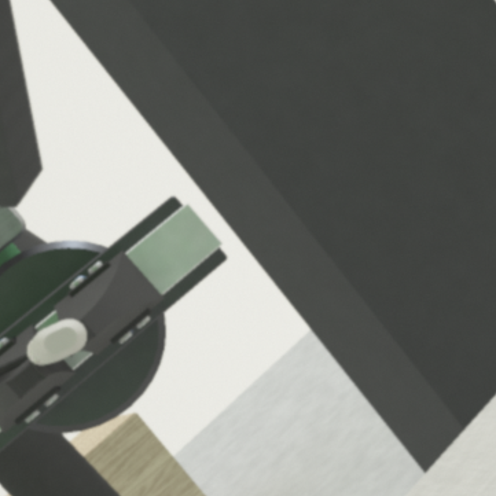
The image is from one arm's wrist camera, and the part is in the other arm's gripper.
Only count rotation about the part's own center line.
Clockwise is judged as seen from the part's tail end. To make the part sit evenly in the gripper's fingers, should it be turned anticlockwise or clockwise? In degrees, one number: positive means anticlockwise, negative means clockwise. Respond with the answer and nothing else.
-16
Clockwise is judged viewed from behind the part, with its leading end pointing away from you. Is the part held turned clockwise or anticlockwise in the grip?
Anticlockwise
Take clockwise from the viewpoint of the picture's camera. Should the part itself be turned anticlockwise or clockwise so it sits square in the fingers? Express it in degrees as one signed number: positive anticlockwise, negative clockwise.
16
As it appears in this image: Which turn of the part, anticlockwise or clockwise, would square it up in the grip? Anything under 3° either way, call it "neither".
Anticlockwise
